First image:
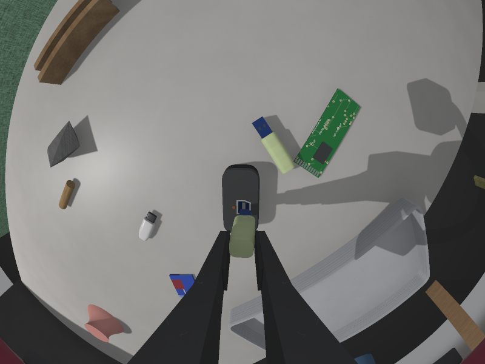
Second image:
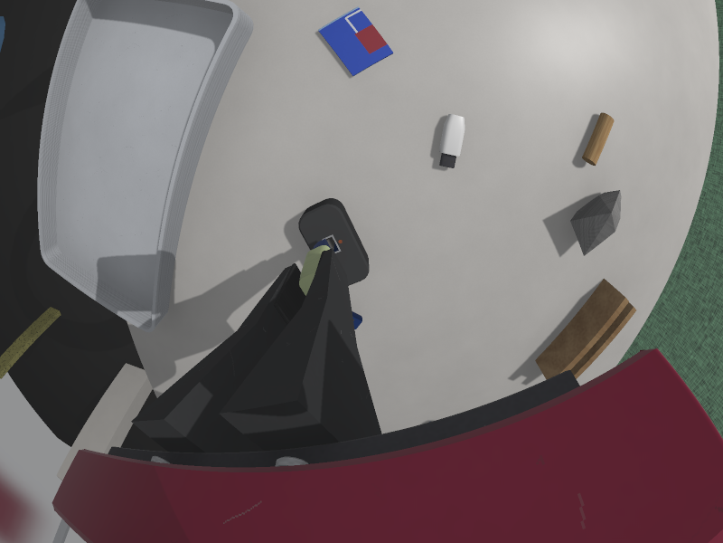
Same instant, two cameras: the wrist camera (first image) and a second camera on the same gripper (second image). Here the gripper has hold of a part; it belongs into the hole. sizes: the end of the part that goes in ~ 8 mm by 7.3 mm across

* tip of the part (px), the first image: (245, 214)
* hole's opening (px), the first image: (243, 207)
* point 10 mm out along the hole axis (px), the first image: (243, 213)
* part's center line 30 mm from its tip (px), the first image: (242, 239)
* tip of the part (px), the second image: (322, 247)
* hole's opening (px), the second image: (328, 246)
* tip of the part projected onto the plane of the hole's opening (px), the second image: (324, 243)
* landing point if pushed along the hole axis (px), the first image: (245, 210)
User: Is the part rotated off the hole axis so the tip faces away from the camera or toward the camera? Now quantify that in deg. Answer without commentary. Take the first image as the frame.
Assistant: 0°
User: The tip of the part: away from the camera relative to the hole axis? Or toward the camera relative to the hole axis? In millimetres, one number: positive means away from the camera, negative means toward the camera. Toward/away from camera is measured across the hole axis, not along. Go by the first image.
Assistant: 2.5
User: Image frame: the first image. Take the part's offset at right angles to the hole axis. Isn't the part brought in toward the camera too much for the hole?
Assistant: No
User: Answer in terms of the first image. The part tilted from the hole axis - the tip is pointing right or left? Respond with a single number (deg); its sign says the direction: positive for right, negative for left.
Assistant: 3
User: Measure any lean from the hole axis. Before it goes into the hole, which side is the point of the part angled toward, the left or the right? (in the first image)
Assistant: It's angled toward the right.
